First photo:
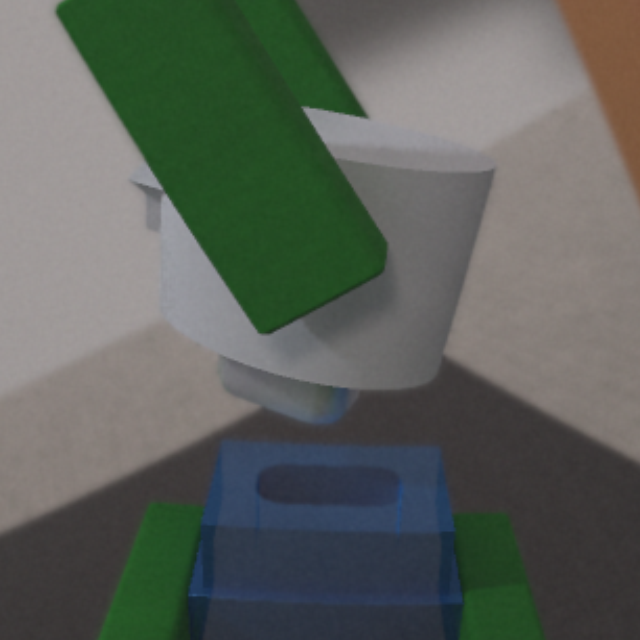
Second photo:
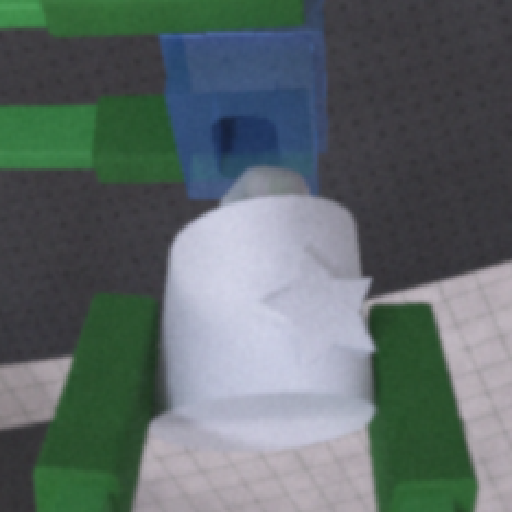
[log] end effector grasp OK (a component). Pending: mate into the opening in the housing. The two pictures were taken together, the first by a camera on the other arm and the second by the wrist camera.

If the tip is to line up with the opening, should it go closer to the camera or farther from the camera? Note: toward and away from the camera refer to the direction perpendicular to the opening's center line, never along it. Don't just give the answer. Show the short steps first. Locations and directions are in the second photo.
The second photo: tip at (260, 190), opening at (246, 150)
The first photo: tip at (284, 397), opening at (329, 484)
Let g be the gap along the axis, d the offset away from the second photo's camera, and s the offset to the right in the second photo
s ≈ 2.1 mm
In the second photo it looks 5.3 mm out along the axis: 0.83 g + 0.55 d = 5.3
In the first photo it looks -5.4 mm across the axis (right is positive): 1.0 d + 0.09 s = -5.4
Solving: g = 10.1 mm, d = -5.6 mm
Final answer: farther
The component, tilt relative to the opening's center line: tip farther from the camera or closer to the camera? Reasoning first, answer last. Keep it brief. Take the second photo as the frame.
Tip at (260, 190)
30 mm back along its center line: (258, 412)
If it were straight, that would be at (253, 404)
The difference has a component of 9.5 px farther from the camera
At about 2.71 px/mm, that's 9.5 / 2.71 = 3.5 mm
Its rear end leans asin(3.5 / 30) = 7° that way, so its tip points closer to the camera
Final answer: closer
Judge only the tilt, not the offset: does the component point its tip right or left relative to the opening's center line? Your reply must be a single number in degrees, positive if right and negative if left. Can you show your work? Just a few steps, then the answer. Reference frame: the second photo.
Tip at (260, 190)
30 mm back along its center line: (258, 412)
If it were straight, that would be at (253, 404)
The difference has a component of 5.5 px right
At about 8.73 px/mm, that's 5.5 / 8.73 = 0.6 mm
Its rear end leans asin(0.6 / 30) = 1° that way, so its tip points left
Final answer: -1
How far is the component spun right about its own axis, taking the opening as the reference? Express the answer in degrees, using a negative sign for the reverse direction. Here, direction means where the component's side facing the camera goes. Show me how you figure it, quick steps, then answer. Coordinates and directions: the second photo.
Across its tip, its midline runs from (233, 186) to (287, 194)
Matched to the opening, that would run from (231, 191) to (289, 189)
So it's rolled about 24° right
Final answer: 24
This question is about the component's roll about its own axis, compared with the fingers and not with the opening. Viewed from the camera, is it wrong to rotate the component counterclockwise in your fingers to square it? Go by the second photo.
No
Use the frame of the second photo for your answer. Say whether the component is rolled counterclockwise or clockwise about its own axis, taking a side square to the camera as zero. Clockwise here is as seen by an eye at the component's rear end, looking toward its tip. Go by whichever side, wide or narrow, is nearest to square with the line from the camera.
clockwise
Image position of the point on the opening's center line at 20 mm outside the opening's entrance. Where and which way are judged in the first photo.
(334, 330)
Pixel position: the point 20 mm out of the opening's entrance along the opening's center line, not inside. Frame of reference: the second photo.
(241, 275)
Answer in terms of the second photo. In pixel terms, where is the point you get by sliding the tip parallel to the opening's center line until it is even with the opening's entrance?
(262, 128)
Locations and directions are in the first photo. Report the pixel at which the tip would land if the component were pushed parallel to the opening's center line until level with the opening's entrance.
(283, 471)
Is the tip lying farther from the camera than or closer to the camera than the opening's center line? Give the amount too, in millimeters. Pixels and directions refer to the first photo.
farther, 2.8 mm
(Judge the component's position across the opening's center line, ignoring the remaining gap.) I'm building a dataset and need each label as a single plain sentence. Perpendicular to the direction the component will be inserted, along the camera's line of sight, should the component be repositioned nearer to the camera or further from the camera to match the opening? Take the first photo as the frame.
It should be repositioned nearer to the camera.
